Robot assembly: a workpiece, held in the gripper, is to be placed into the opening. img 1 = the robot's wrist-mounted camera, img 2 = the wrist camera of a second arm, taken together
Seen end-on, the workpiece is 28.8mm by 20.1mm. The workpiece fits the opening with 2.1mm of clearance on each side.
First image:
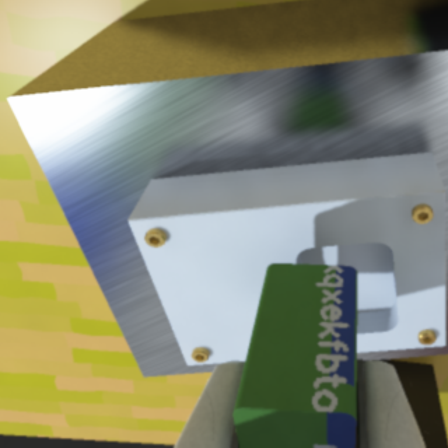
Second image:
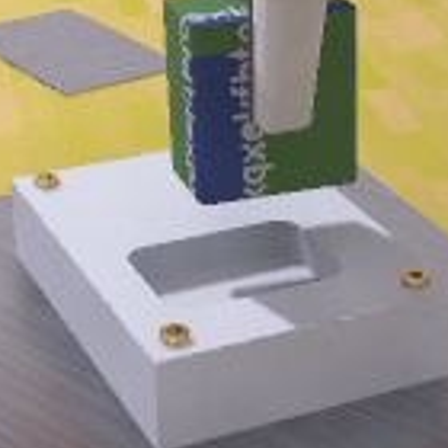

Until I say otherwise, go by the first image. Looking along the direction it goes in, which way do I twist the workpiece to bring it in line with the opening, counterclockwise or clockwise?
Twist it 7° counterclockwise.
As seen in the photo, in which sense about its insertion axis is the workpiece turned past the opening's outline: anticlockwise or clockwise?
clockwise
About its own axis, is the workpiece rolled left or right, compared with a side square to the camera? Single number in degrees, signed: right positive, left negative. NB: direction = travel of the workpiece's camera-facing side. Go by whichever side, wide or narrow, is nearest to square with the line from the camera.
-5
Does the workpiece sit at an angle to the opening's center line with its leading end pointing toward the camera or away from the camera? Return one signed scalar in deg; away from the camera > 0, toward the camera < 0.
-1
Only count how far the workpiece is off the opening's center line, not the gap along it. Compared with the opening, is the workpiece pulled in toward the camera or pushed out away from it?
Pulled in
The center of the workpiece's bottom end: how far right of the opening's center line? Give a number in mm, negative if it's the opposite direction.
-8.8
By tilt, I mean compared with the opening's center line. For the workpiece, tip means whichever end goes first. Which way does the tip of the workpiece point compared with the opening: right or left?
Right
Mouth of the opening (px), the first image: [349, 292]
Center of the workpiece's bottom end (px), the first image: [313, 308]
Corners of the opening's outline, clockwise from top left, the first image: [293, 249], [392, 240], [399, 330], [311, 337]
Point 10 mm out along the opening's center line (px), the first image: [350, 325]
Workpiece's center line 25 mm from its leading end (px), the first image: [300, 422]
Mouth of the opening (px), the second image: [234, 262]
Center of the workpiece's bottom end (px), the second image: [263, 174]
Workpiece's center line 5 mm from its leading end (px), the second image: [262, 147]
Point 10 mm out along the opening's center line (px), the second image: [234, 210]
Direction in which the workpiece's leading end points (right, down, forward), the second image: [0.01, 0.91, 0.42]
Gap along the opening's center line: 11.8 mm
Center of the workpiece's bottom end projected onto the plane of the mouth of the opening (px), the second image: [263, 234]
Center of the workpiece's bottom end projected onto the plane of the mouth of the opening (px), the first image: [315, 269]
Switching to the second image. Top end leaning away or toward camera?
away
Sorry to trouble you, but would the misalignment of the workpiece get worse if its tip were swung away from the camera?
No
